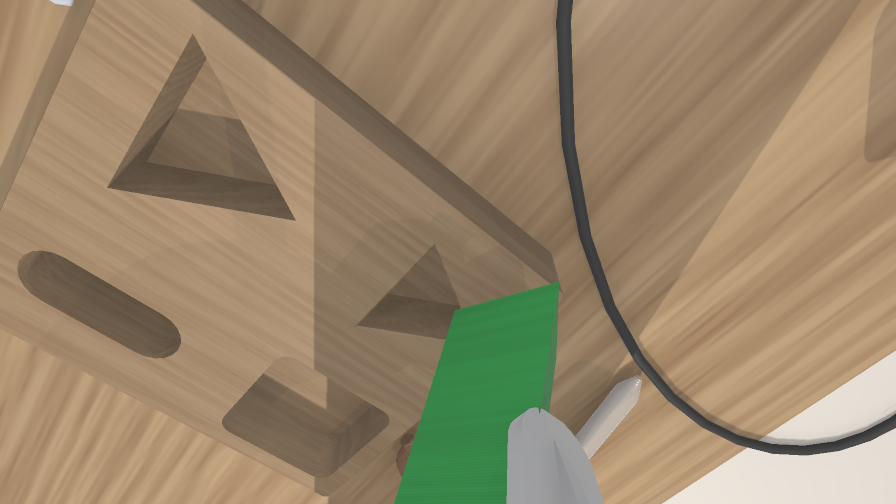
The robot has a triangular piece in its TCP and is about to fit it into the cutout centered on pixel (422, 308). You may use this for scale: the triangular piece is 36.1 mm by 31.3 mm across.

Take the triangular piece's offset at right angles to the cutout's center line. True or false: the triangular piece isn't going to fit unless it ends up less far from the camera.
False
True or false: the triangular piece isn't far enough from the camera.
True
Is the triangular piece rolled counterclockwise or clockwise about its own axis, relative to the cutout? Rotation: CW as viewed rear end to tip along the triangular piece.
Clockwise
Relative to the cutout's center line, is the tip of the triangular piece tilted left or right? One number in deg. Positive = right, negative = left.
13
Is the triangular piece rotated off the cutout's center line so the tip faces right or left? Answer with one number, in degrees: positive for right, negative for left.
13
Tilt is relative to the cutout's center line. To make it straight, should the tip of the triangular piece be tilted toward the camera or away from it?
The tip should be tilted 16° away from the camera.
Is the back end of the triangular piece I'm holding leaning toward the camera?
No.
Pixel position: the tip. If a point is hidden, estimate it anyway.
(522, 318)
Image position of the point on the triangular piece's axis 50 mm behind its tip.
(489, 485)
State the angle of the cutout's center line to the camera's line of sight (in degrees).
36°
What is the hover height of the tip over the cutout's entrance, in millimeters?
21.8 mm
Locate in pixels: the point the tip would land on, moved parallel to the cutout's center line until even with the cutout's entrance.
(516, 279)
